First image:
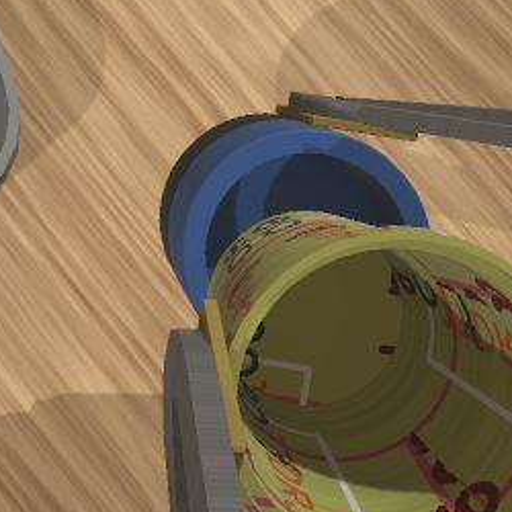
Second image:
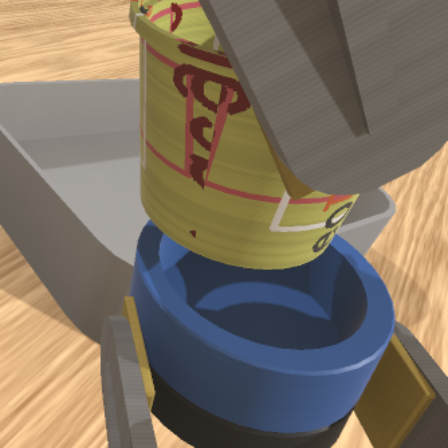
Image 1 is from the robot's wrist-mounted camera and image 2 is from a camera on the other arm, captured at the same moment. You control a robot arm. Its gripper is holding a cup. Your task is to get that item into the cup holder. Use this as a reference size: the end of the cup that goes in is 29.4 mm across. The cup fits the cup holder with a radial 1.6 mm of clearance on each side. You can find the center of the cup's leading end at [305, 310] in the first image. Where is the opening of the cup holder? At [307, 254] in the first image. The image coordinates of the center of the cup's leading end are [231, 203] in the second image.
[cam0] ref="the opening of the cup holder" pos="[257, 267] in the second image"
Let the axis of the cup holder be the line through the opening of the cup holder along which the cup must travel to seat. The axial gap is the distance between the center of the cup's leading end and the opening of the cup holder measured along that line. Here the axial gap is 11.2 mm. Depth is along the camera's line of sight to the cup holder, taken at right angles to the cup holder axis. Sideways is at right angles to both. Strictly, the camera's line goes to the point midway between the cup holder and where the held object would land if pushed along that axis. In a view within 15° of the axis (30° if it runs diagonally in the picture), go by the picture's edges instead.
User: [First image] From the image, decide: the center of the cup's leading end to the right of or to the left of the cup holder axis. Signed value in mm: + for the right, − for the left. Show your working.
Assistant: Leading end at [305, 310], cup holder at [307, 254]
Gap along the axis ≈ 11.2 mm
Pushed straight in, it lands at [283, 286]
Its miss has a component of 23.7 px to the left
Scale that way ≈ 6.27 px/mm
Offset = 23.7 / 6.27 = 3.8 mm
=> -3.8

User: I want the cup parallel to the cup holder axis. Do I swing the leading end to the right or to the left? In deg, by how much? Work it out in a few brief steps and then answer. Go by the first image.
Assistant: Leading end at [305, 310]
30 mm back along its center line: [393, 403]
If it were straight, that would be at [393, 403]
The difference has a component of 0.0 px to the left
At about 9.08 px/mm, that's 0.0 / 9.08 = 0.0 mm
Its tail end leans asin(0.0 / 30) = 0° that way
=> 0°

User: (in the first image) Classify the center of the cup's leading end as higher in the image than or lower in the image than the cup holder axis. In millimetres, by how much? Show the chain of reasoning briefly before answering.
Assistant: Leading end at [305, 310], cup holder at [307, 254]
Gap along the axis ≈ 11.2 mm
Pushed straight in, it lands at [283, 286]
Its miss has a component of 32.3 px toward the bottom of the picture
Scale that way ≈ 6.19 px/mm
Offset = 32.3 / 6.19 = 5.2 mm
=> 5.2 mm lower
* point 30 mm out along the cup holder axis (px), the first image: [385, 321]
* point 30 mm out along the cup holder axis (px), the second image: [306, 111]
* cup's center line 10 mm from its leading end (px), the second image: [244, 152]
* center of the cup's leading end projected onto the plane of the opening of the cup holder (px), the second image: [218, 254]

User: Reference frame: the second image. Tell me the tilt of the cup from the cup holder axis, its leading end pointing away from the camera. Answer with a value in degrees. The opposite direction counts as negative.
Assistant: 0
